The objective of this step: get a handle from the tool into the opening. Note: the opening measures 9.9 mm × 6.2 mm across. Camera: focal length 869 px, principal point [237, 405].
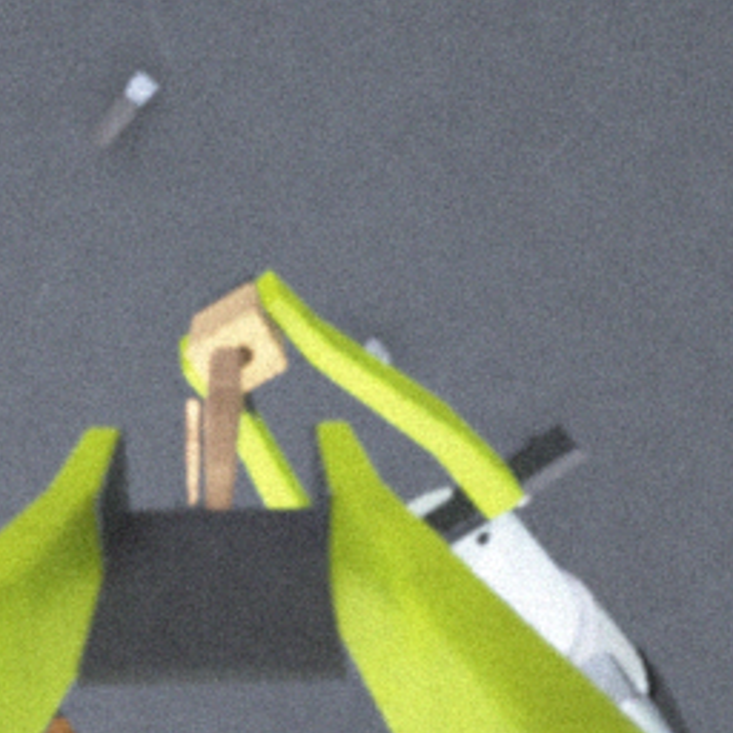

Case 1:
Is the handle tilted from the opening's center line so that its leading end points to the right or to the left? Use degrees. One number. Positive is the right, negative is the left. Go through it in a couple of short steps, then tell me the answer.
Leading end at [226, 350]
50 mm back along its center line: [222, 421]
If it were straight, that would be at [222, 421]
The difference has a component of 0.0 px to the left
At about 5.07 px/mm, that's 0.0 / 5.07 = 0.0 mm
Its back end leans asin(0.0 / 50) = 0° that way
Answer: 0
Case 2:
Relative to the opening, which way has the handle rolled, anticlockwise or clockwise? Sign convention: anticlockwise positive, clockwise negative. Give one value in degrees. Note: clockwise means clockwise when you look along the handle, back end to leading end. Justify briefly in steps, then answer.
Across its leading end, its midline runs from [216, 350] to [235, 350]
Matched to the opening, that would run from [218, 355] to [234, 345]
So it's rolled about 30° clockwise
Answer: -30
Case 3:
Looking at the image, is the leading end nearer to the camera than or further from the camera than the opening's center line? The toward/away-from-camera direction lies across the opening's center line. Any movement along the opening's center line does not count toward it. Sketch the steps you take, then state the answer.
Leading end at [226, 350], opening at [236, 359]
Gap along the axis ≈ 4.5 mm
Pushed straight in, it lands at [226, 345]
Its miss has a component of 13.5 px nearer to the camera
Scale that way ≈ 3.74 px/mm
Offset = 13.5 / 3.74 = 3.6 mm
Answer: Nearer
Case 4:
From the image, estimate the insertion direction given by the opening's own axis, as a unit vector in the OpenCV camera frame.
[0.00, -0.34, 0.94]
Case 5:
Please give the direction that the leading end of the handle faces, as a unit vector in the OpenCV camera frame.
[0.00, -0.34, 0.94]
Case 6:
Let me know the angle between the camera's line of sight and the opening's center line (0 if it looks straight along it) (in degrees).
17°
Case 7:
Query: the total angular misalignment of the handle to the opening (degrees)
0°
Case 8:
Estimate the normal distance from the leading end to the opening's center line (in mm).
4.6 mm
